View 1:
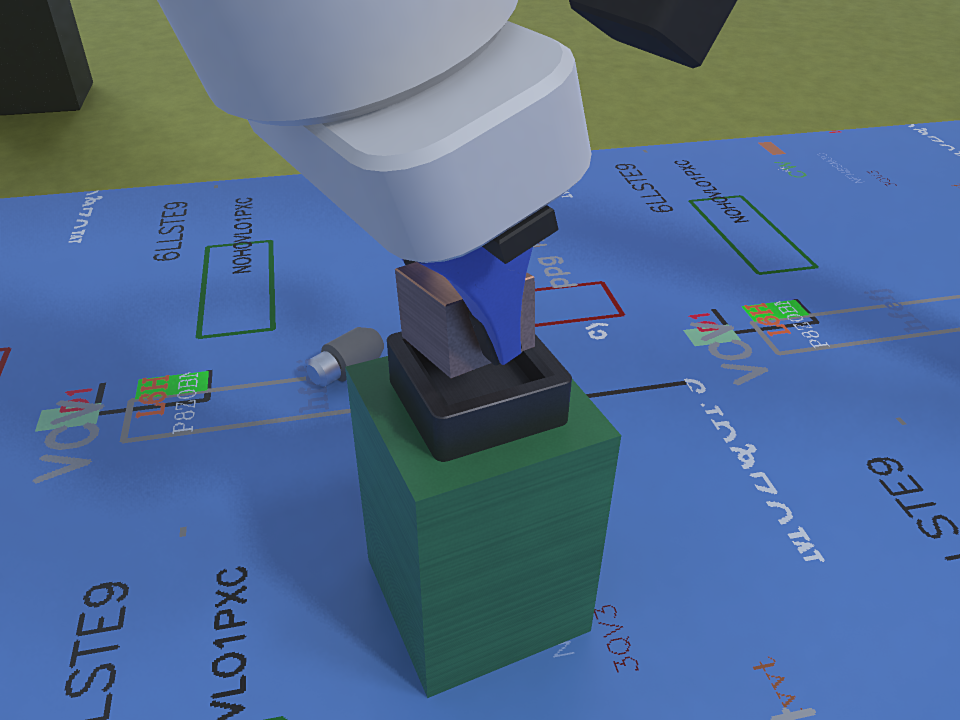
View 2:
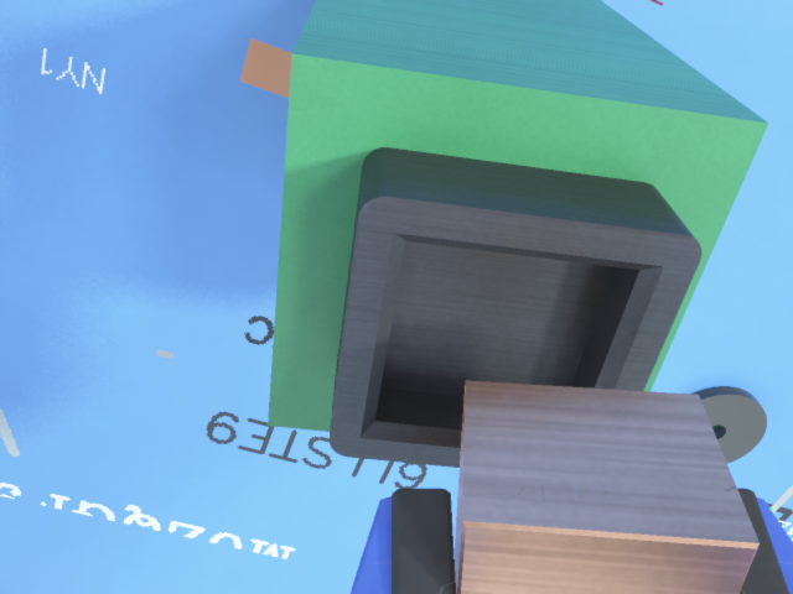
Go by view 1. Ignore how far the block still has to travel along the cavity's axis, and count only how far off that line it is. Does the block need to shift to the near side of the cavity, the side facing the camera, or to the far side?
far

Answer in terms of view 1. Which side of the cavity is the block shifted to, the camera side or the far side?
The camera side, 11 mm.

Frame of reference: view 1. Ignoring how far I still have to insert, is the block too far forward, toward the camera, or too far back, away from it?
It's too far forward.

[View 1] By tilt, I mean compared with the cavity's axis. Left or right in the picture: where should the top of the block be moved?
Right

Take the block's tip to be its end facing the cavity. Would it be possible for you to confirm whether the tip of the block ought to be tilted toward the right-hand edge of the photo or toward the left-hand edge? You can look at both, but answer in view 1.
It ought to be tilted toward the left-hand edge.

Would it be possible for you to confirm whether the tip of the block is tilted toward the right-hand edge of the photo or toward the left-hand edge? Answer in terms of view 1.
It is tilted toward the right-hand edge.

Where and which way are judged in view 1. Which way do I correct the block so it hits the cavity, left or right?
right

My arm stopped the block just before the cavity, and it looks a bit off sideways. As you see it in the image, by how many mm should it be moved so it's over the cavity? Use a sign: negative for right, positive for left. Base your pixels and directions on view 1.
-3 mm

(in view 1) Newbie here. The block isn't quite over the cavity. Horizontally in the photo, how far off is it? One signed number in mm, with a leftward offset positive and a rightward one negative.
+3 mm

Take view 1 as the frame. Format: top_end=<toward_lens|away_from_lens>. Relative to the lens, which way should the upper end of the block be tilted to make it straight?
top_end=toward_lens

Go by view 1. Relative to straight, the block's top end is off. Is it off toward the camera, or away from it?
away

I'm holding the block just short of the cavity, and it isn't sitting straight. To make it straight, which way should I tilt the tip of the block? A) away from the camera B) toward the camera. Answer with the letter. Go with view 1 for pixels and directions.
A

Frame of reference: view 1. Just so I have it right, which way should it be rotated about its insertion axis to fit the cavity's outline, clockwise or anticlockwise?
Clockwise

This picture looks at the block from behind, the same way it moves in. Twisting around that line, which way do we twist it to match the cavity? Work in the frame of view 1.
Clockwise.

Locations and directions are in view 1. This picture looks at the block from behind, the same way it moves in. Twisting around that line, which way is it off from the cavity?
Counterclockwise.
